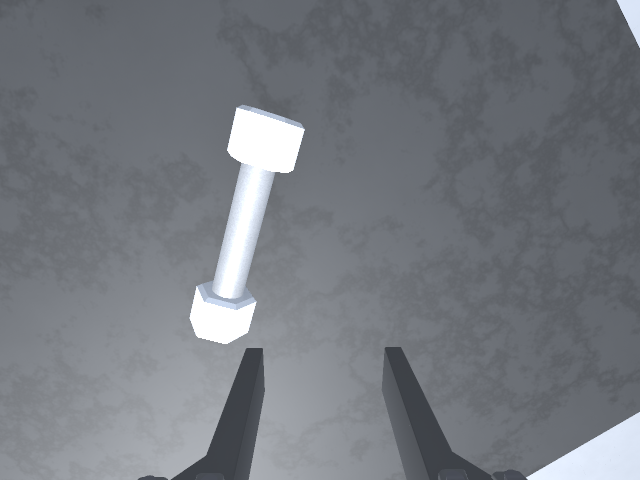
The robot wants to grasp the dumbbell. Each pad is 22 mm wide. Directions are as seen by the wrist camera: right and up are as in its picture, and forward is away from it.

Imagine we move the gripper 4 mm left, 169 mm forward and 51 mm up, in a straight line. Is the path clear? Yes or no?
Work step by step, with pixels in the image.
Path of the gripper's tip: (323, 370) to (317, 245)
Height above the table: 142 mm to -35 mm
After 142 mm, a finger hits the table at (357, 245).
Answer: No
